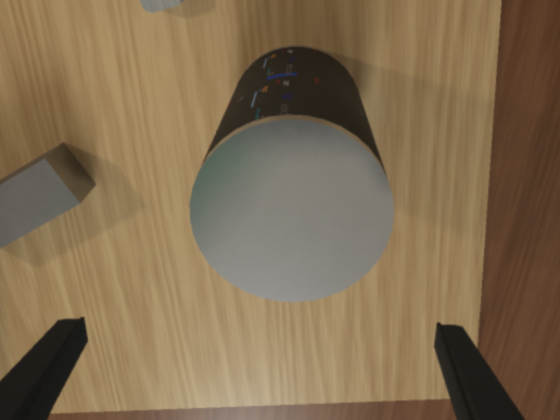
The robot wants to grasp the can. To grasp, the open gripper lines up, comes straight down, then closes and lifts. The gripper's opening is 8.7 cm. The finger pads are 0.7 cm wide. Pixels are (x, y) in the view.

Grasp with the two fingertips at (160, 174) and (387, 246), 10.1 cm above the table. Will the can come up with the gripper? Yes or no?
Yes
